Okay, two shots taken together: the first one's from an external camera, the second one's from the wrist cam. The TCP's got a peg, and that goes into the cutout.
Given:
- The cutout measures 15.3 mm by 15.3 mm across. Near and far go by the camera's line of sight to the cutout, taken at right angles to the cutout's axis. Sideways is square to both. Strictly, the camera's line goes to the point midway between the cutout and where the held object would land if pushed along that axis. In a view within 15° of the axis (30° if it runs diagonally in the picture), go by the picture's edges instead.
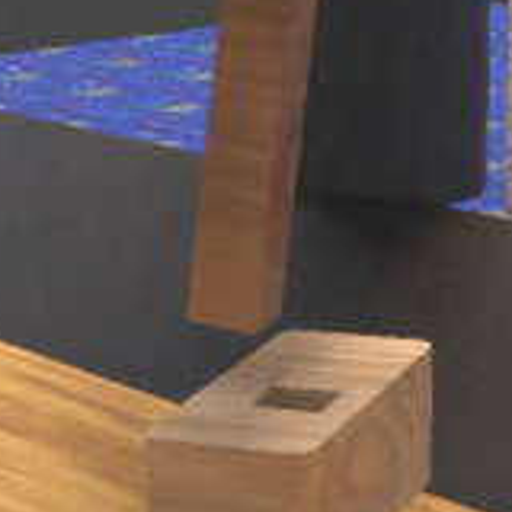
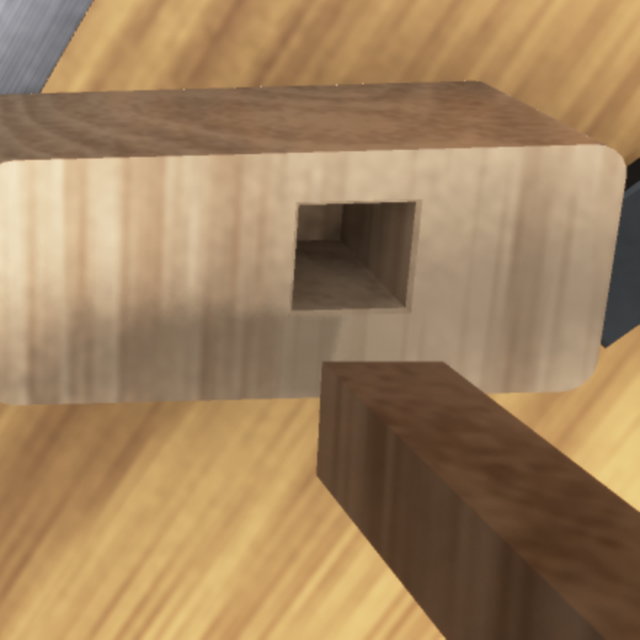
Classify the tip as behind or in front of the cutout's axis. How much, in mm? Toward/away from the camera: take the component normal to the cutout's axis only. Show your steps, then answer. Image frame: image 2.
Image 2: tip at (379, 418), cutout at (354, 258)
Image 1: tip at (233, 318), cutout at (295, 397)
Let g be the gap along the axis, d the offset away from image 2's camera, and s the offset to the right in image 2
s ≈ -10.5 mm
In image 2 it looks 15.9 mm out along the axis: 0.54 g + 0.84 d + 0.05 s = 15.9
In image 1 it looks 16.6 mm out along the axis: 0.96 g - 0.09 d - 0.28 s = 16.6
Solving: g = 15.1 mm, d = 9.8 mm
Final answer: 9.8 mm behind
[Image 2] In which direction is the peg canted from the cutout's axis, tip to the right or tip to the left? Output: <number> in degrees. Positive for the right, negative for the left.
-6
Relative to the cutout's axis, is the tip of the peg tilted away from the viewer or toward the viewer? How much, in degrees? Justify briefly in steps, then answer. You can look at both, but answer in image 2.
If it were straight, the peg would be seen about 39° from end-on
It's seen about 33° from end-on
Its tail end leans 39 - 33 = 6° toward the viewer, so its tip points away from the viewer
Final answer: 6° away
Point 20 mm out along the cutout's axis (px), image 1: (294, 303)
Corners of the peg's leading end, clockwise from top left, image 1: (186, 319), (215, 301), (279, 317), (252, 335)
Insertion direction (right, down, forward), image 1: [0.02, 0.97, 0.24]
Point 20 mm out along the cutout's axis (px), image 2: (424, 332)
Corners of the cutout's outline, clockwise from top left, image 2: (300, 206), (418, 203), (407, 309), (292, 312)
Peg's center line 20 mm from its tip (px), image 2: (463, 502)
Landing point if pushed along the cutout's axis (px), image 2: (331, 355)
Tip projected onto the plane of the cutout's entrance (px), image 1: (235, 389)
